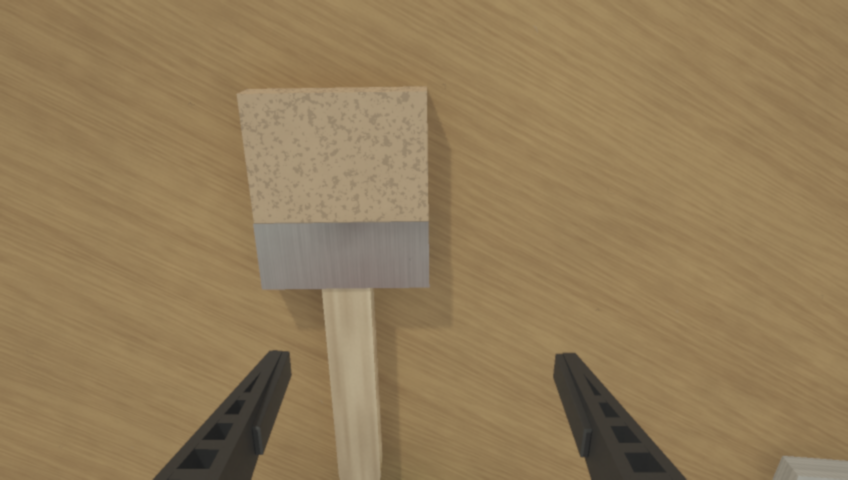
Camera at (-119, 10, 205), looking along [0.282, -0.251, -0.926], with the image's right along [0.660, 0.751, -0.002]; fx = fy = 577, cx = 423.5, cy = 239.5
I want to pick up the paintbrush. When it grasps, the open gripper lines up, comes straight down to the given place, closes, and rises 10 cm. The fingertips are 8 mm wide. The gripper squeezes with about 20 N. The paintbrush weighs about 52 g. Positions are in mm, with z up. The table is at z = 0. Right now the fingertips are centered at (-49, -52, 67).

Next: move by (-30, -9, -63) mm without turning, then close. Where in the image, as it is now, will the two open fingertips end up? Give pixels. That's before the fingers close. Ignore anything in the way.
(252, 227) and (451, 229)

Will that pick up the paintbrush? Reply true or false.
true
